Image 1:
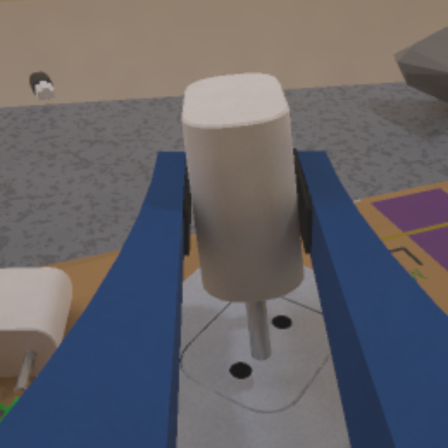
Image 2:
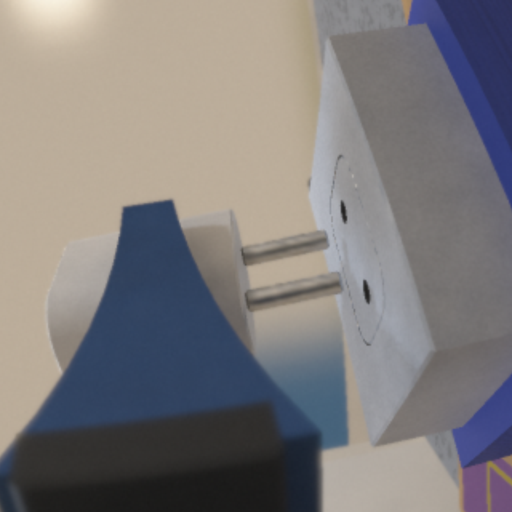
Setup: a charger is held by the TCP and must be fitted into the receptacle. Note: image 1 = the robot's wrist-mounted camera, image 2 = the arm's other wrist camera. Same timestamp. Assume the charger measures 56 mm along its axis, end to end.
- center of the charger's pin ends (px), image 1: (258, 329)
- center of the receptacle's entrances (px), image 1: (262, 345)
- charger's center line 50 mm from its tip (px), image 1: (236, 123)
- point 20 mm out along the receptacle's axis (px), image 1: (263, 272)
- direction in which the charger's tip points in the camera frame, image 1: [0.11, 0.97, 0.21]
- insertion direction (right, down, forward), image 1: [0.01, 0.95, 0.32]
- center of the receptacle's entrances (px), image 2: (354, 250)
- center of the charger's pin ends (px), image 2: (334, 259)
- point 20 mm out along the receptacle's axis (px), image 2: (259, 267)
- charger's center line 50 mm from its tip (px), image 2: (99, 306)
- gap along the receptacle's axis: 4 mm
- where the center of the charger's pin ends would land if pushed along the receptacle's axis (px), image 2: (355, 255)
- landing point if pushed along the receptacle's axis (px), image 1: (258, 345)
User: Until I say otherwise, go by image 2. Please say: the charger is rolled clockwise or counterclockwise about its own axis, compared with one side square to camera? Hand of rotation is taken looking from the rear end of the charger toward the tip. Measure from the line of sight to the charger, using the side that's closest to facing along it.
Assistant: clockwise
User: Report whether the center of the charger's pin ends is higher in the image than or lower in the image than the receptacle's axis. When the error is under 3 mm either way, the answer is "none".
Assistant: none
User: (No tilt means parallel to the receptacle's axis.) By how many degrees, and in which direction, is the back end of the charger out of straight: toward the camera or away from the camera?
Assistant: 8.2°, away from the camera
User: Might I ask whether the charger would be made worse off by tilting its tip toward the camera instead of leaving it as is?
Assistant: Yes
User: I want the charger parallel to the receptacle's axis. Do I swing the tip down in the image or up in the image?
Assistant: down
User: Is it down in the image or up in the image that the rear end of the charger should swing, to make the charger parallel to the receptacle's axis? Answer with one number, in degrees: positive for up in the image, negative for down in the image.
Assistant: 2.5
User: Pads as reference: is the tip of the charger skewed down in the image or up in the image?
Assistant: up
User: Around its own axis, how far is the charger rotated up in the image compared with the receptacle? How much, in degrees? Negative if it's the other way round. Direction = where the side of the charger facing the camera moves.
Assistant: 34.5
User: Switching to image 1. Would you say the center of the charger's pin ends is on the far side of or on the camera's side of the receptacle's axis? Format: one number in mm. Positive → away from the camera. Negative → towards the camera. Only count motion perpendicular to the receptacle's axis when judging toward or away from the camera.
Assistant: 0
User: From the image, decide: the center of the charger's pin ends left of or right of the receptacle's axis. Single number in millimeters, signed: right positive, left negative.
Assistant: -1
